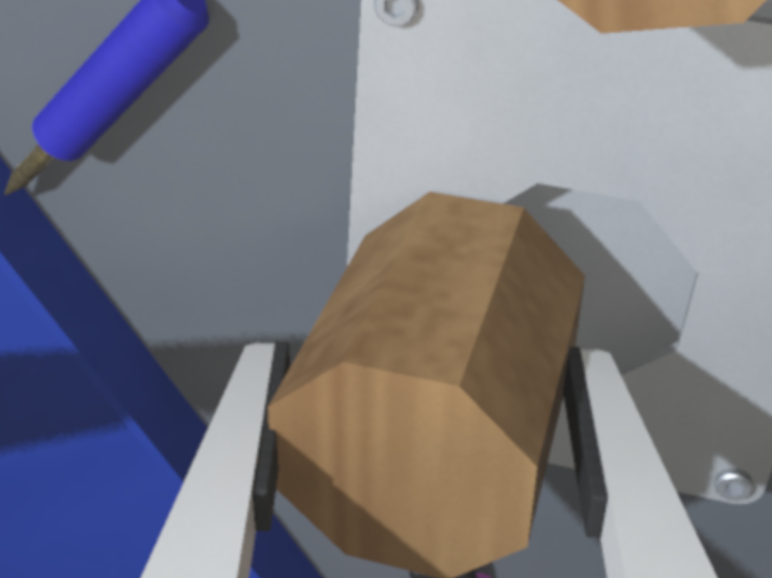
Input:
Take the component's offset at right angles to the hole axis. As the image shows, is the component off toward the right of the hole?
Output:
No
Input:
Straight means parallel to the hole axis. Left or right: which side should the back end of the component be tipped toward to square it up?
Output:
Right
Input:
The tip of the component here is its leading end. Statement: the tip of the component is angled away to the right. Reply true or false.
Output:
true
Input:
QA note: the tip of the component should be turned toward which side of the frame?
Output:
Left
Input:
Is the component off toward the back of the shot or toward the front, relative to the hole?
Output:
Toward the back
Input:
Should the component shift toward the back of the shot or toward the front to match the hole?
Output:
Toward the front
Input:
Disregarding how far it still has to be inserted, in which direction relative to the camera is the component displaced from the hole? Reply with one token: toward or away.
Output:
away
